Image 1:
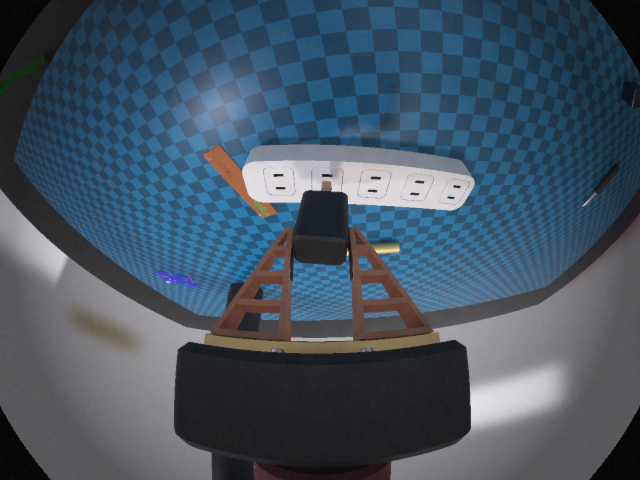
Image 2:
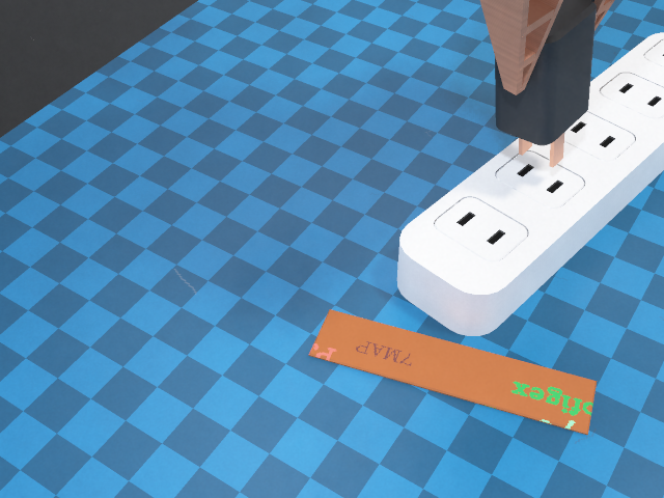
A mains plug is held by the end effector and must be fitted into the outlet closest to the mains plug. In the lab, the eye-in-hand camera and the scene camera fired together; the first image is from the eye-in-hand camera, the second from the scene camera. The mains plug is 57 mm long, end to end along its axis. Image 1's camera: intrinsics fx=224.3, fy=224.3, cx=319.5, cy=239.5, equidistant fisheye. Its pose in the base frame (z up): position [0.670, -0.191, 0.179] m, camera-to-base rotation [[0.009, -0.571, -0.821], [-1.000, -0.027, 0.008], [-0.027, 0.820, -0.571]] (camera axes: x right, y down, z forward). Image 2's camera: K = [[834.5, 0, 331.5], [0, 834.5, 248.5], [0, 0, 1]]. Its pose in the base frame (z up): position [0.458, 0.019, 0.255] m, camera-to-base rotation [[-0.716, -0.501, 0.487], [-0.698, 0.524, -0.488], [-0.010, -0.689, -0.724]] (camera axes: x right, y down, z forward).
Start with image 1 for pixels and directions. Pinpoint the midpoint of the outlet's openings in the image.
[327, 182]

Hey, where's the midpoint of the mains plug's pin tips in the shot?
[326, 189]

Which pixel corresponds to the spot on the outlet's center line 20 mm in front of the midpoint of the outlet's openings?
[326, 201]

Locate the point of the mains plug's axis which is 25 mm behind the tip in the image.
[324, 212]

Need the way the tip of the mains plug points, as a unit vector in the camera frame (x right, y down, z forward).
[0.09, -0.74, 0.67]

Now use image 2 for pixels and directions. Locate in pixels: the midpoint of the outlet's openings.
[540, 178]

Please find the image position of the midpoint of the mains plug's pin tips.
[540, 156]

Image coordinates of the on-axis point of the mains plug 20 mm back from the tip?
[542, 110]

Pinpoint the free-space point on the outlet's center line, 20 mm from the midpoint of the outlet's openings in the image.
[550, 134]

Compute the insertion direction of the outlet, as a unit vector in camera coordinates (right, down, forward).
[0.01, 0.69, 0.72]

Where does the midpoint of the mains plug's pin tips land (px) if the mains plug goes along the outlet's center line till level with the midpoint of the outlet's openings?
[536, 176]

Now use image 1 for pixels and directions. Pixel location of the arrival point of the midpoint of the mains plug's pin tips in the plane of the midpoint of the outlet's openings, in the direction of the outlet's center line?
[326, 180]

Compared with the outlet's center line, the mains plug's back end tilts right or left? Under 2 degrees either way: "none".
Left

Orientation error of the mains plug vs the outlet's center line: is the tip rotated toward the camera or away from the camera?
Away

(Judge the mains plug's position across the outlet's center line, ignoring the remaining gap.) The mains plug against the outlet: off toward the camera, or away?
toward the camera

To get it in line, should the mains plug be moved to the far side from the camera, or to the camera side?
To the far side from the camera, 1.6 mm.

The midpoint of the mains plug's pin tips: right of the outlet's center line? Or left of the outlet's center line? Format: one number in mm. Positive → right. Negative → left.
-0.1
